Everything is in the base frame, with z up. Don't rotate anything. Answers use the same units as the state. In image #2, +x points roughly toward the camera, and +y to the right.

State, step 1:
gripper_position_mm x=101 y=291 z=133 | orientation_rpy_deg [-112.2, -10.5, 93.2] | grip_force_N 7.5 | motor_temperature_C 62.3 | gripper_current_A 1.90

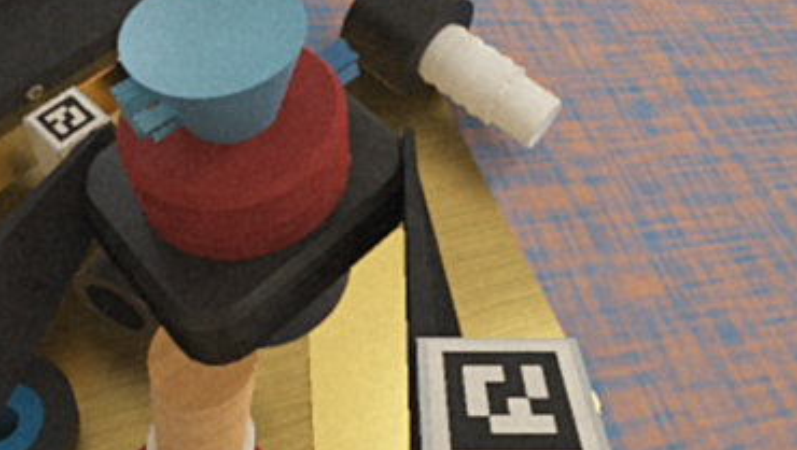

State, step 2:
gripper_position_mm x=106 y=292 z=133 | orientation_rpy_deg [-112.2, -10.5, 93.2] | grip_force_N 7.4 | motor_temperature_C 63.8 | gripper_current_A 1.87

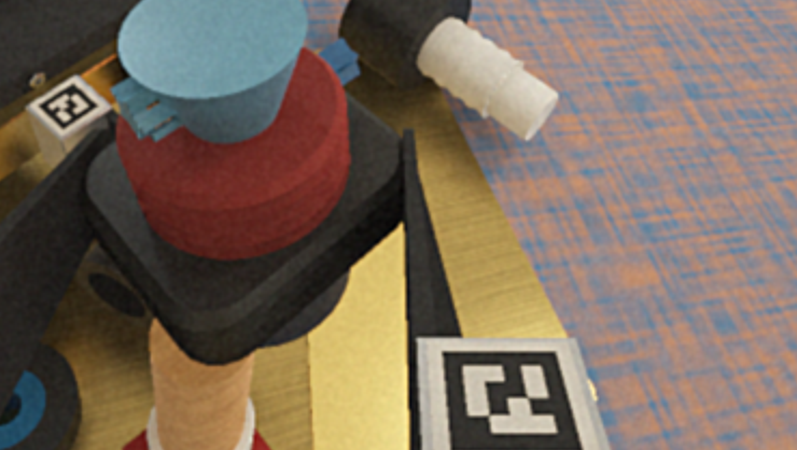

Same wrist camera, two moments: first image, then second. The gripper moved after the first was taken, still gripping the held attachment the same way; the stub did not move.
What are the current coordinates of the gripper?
x=106 y=292 z=133
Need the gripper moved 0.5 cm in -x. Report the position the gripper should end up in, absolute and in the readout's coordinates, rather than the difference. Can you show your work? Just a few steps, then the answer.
Now at x=106 y=292 z=133
Move by x=-5 y=0 z=0
x: 106 - 5 = 101
y: 292 + 0 = 292
z: 133 + 0 = 133
Answer: x=101 y=292 z=133
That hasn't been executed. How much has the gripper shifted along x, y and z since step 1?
x=5 y=1 z=0
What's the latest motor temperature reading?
63.8 C
